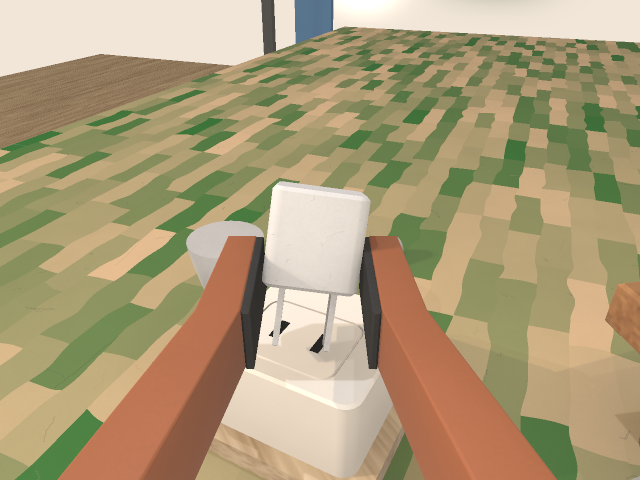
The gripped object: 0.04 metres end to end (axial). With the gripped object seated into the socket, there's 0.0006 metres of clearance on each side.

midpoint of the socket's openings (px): (299, 336)
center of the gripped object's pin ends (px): (300, 344)
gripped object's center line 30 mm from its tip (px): (316, 227)
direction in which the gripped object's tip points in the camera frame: [-0.13, 0.98, 0.17]
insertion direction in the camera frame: [0.00, 0.87, 0.50]
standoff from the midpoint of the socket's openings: 4.8 mm
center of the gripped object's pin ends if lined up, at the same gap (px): (299, 322)
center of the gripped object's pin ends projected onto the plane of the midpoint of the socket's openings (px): (300, 359)
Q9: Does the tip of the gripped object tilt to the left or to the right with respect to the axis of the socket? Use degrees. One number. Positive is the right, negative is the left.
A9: -9
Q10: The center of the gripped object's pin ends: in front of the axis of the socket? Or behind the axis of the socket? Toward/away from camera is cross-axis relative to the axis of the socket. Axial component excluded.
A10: in front
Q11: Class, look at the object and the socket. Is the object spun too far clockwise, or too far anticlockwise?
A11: anticlockwise
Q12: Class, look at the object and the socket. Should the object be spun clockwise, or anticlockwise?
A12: clockwise
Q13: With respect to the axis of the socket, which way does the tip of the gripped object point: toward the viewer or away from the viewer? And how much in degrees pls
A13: toward, 20°
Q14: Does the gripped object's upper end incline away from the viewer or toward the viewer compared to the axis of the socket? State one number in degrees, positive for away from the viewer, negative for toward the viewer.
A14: +20
